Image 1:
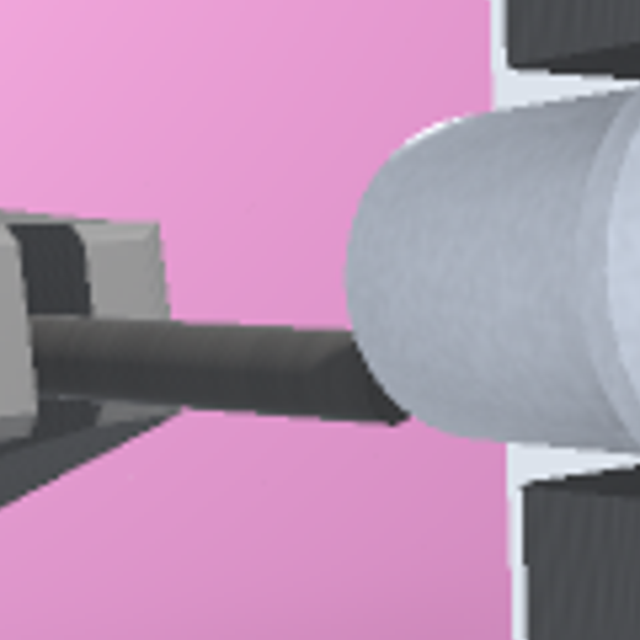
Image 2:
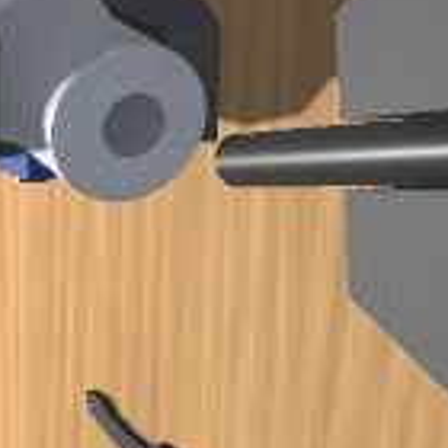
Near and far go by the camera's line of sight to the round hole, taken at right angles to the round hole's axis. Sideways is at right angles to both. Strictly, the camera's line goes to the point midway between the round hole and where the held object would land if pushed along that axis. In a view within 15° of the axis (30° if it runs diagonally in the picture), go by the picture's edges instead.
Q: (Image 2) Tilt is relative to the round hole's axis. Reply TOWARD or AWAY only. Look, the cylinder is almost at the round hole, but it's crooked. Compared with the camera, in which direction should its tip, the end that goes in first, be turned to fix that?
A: TOWARD
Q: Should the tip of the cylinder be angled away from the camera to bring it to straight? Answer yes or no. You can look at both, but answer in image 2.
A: no
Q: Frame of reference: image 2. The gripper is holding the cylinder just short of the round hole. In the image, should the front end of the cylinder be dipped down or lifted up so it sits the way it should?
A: up
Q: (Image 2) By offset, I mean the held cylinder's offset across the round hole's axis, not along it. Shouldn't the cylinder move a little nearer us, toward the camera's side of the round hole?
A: Yes
